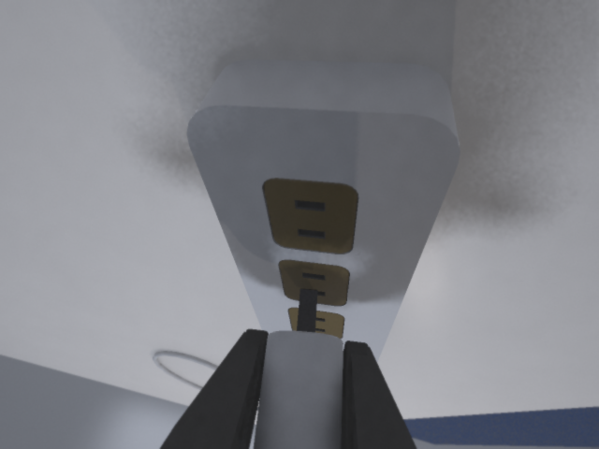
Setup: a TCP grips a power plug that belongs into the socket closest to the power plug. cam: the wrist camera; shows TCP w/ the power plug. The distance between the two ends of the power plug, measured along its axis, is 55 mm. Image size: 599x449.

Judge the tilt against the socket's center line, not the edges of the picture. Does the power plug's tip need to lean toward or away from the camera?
It needs to lean away from the camera.
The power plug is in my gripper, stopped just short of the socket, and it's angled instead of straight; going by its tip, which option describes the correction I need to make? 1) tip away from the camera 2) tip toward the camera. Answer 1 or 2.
1
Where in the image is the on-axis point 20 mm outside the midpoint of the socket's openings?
[305, 337]
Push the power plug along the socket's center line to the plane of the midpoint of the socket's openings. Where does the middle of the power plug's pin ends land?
[310, 286]
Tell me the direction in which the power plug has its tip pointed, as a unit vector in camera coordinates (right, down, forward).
[0.09, -0.86, 0.50]
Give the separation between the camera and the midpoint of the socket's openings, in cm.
12.7 cm
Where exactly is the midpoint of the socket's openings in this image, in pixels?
[314, 284]
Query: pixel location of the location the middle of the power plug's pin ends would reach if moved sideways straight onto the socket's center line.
[312, 293]
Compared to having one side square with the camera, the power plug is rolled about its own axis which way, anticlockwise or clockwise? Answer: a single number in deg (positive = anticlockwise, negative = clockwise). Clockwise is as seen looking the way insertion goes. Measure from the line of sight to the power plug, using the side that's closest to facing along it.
0
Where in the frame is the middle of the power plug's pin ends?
[308, 295]
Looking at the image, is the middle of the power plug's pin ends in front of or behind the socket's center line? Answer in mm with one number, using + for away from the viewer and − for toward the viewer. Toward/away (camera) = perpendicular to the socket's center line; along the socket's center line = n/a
2.0
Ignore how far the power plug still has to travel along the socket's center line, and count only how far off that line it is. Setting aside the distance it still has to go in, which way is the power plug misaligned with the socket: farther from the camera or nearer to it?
Farther
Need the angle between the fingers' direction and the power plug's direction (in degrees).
25 degrees
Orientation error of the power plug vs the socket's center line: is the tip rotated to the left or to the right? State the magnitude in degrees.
Left, 6 degrees
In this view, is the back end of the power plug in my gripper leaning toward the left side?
No
